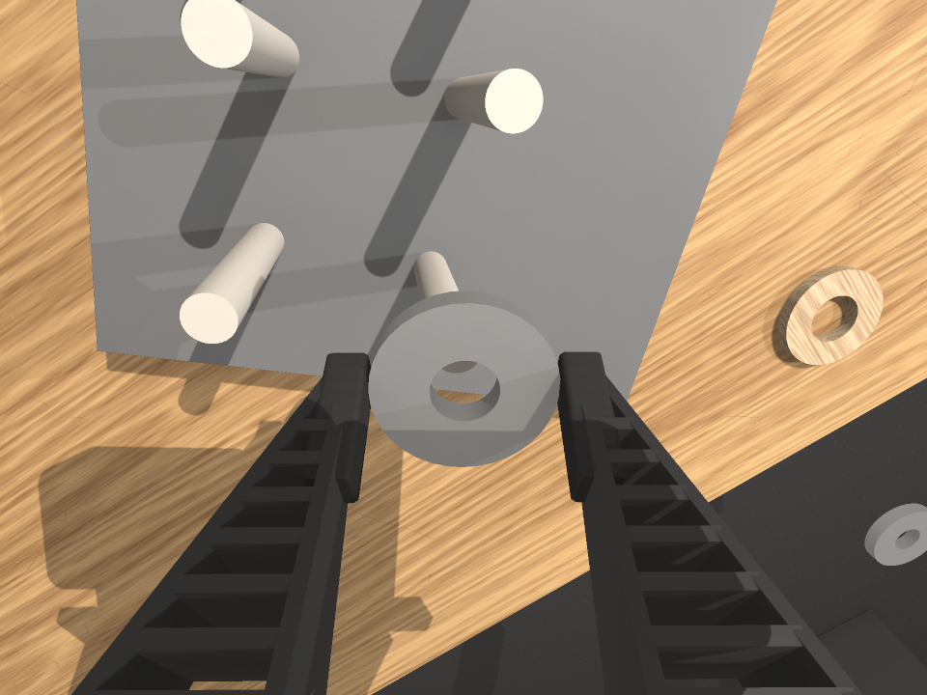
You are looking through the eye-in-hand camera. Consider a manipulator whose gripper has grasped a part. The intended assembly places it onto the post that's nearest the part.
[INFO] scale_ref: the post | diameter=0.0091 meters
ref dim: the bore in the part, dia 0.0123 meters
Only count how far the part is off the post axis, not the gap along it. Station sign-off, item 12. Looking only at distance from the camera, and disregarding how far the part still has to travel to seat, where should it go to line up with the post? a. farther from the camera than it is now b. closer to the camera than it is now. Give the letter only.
b
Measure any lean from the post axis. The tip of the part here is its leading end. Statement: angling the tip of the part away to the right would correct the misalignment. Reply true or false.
false
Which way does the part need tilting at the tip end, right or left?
Left
